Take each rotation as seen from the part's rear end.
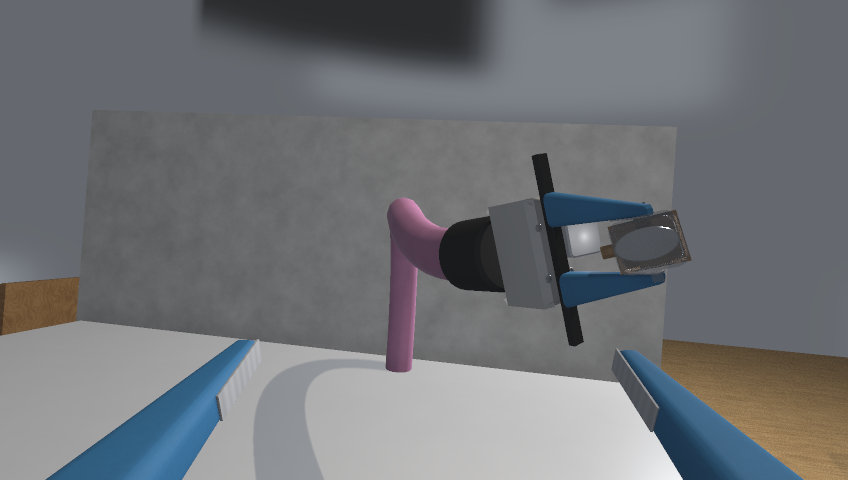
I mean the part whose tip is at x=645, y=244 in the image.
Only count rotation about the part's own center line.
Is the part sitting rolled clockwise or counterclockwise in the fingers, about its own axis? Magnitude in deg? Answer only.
6° clockwise
